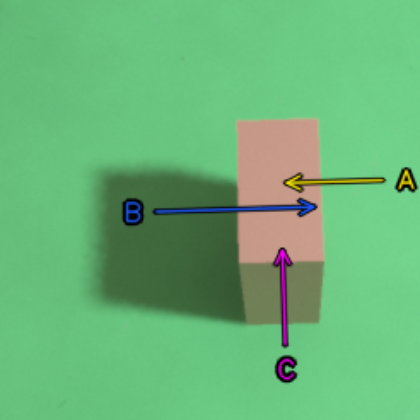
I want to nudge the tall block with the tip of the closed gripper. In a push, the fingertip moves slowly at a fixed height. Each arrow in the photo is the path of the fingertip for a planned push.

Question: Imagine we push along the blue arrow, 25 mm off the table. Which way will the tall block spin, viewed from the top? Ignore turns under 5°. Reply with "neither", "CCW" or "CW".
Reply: CW
